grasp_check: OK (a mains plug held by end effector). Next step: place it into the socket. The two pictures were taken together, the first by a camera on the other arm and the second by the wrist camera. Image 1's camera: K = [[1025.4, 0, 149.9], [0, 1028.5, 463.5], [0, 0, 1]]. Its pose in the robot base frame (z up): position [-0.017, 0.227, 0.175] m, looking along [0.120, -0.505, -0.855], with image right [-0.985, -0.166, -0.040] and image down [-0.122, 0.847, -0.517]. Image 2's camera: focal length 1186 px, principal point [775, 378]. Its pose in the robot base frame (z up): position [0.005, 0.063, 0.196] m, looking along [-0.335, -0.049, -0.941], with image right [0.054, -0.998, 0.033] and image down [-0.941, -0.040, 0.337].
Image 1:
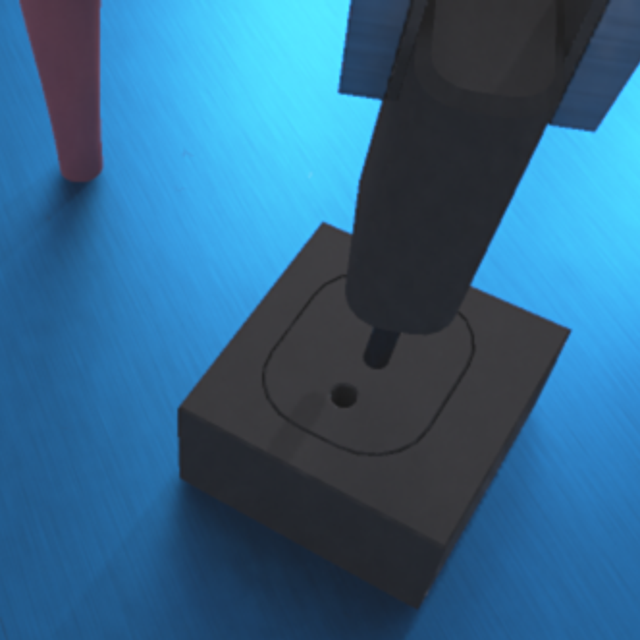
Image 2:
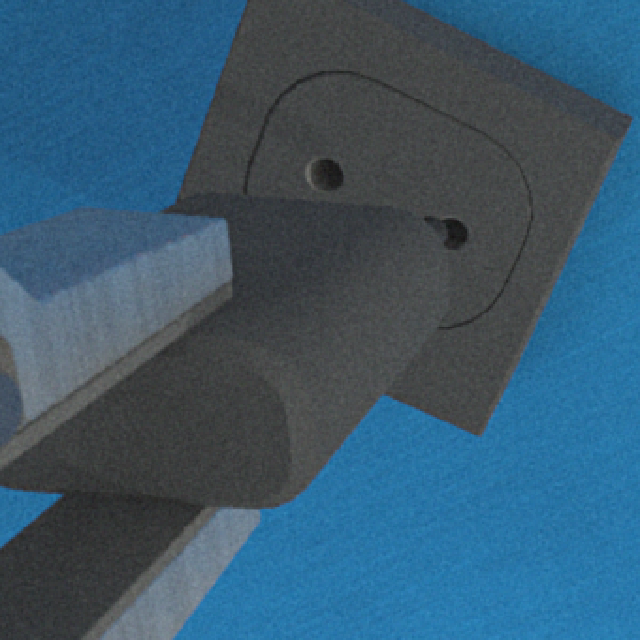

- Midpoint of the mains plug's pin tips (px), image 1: [380, 313]
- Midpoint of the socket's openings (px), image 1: [369, 358]
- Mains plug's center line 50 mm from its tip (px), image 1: [466, 80]
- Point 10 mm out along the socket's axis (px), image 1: [377, 323]
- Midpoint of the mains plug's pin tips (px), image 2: [361, 224]
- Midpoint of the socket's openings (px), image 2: [388, 205]
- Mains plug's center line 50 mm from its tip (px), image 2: [179, 370]
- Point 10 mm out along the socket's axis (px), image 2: [368, 219]
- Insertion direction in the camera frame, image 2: [-0.03, -0.34, 0.94]
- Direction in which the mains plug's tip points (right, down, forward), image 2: [0.03, -0.40, 0.92]
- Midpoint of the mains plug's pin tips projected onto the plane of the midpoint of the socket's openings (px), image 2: [388, 205]
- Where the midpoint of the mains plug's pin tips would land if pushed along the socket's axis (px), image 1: [369, 359]
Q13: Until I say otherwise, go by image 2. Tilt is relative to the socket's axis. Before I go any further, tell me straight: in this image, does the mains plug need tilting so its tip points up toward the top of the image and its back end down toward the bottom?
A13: No
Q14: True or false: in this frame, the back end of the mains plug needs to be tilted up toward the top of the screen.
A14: True
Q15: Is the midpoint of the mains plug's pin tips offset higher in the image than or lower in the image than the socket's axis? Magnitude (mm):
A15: 0 mm
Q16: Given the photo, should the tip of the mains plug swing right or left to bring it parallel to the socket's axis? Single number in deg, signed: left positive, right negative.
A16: 3.5
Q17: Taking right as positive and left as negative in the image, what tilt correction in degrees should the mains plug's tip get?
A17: -3.5°
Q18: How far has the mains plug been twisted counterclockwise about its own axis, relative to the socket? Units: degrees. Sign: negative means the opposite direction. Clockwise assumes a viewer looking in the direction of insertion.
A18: 23.0
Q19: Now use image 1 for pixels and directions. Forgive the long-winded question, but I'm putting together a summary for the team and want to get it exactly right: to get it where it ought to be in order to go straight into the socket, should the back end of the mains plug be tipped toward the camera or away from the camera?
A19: Away
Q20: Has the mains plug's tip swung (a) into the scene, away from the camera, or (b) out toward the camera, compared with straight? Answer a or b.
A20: a
